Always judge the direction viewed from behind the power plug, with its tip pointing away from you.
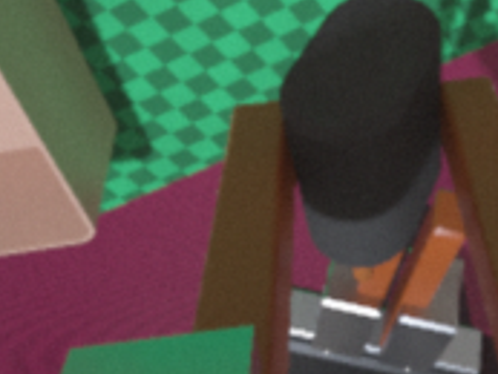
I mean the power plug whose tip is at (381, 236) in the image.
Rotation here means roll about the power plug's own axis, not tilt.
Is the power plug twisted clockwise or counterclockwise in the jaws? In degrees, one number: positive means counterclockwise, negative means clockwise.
-30
